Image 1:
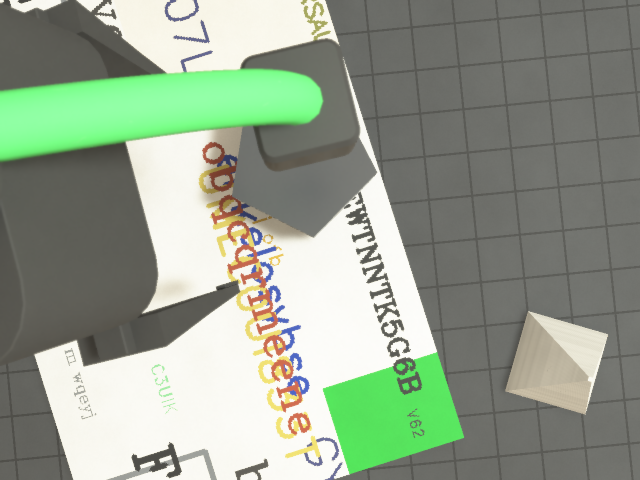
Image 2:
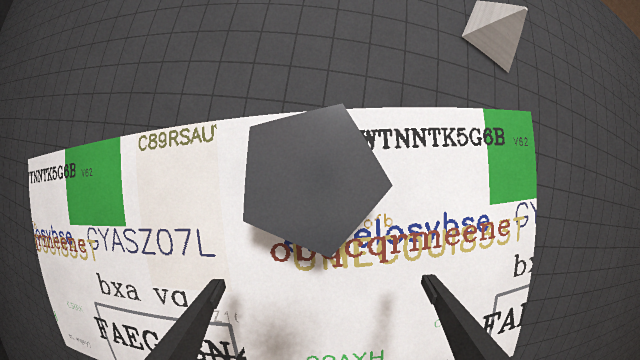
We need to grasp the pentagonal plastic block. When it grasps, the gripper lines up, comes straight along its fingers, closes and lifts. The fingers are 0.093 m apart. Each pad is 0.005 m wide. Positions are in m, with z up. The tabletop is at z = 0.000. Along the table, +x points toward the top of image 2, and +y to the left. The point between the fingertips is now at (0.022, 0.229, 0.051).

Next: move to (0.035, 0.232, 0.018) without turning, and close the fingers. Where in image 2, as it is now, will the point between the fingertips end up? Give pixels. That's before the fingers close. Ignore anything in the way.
(318, 239)

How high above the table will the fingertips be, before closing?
0.018 m

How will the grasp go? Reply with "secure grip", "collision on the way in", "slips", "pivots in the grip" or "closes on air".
slips
